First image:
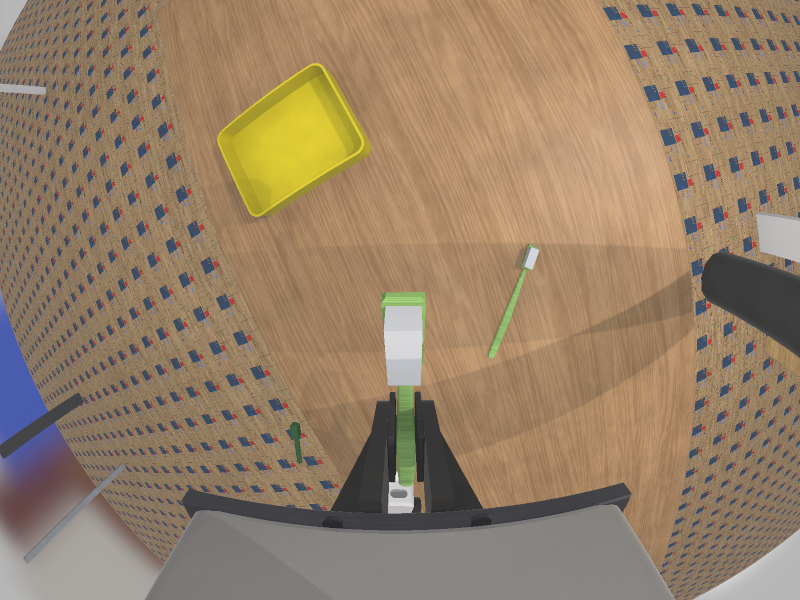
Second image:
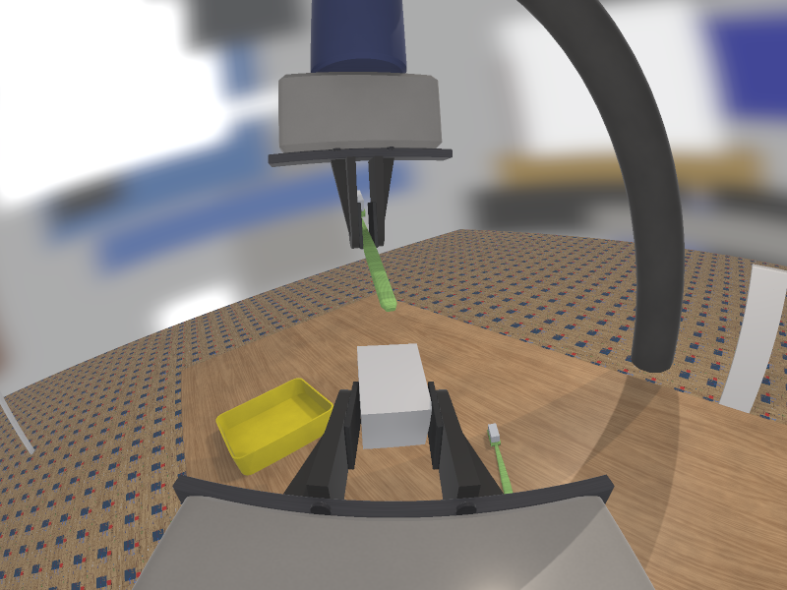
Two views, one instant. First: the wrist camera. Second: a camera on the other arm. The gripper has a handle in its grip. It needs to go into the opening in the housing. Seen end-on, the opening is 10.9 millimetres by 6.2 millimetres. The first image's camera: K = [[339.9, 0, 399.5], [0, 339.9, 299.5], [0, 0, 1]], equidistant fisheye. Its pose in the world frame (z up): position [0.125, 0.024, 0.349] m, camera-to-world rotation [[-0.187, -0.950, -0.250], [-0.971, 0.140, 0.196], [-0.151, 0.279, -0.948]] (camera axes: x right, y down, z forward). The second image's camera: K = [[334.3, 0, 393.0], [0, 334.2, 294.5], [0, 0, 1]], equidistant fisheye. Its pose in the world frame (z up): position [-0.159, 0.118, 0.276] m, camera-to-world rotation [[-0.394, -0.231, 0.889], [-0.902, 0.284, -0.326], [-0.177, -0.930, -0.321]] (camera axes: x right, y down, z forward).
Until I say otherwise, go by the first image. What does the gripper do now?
Tilt the handle's back end 6° to the right and 6° away from the viewer, pivoting on its leading end. Move the handle 2.9 mm to the left and 4.7 mm away from the viewer. Then push it straight in.
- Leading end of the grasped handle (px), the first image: (406, 484)
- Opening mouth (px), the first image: (398, 493)
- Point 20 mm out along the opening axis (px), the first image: (402, 480)
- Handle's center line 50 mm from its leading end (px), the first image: (405, 446)
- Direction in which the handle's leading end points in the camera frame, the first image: [0.02, 0.78, 0.63]
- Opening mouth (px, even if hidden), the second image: (393, 355)
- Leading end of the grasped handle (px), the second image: (390, 309)
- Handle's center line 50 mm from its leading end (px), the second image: (372, 255)
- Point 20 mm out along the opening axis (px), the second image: (388, 326)
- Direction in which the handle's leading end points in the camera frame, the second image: [0.23, 0.62, -0.75]
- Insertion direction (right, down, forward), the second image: [0.12, 0.57, -0.81]
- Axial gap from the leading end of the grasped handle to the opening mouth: 26.1 mm
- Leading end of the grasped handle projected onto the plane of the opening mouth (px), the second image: (397, 346)
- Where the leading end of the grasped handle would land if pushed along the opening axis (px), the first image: (401, 501)
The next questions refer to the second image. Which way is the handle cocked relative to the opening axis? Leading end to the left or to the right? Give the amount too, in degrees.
Right, 6°
